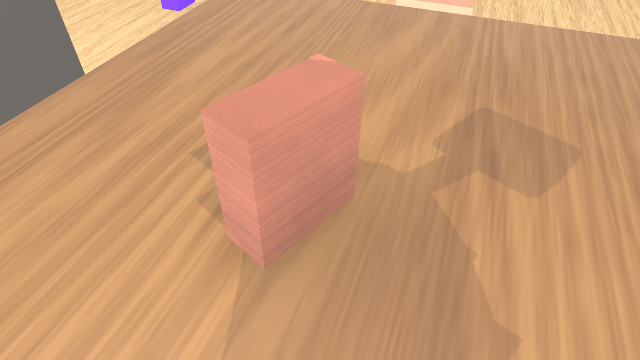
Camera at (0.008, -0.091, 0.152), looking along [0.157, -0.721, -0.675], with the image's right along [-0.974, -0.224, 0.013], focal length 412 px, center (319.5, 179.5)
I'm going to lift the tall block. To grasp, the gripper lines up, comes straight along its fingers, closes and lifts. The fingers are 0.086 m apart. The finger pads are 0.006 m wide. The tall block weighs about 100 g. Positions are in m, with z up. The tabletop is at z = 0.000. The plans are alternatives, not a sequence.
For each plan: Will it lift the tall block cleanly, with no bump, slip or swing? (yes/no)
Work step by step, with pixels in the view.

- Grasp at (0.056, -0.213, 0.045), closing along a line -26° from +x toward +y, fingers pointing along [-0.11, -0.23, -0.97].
Open fingertips: (201, 118) and (357, 204)
Their height above the table: 0.045 m
Way in: clear.
The fingers overlap it by 0.027 m from their tips.
Width at the pads: 0.026 m
Once gripped, the pads press on it head-on.
Weight: about 100 g
Center of mass: (291, 161)
The pads can hold that.
Answer: yes

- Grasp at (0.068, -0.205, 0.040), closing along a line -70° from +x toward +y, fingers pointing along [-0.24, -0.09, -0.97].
Open fingertips: (237, 116) and (232, 261)
Their height above the table: 0.040 m
Way in: clear.
The fingers overlap it by 0.032 m from their tips.
They meet a corner or a slope.
That's too steep for friction to hold.
Answer: no
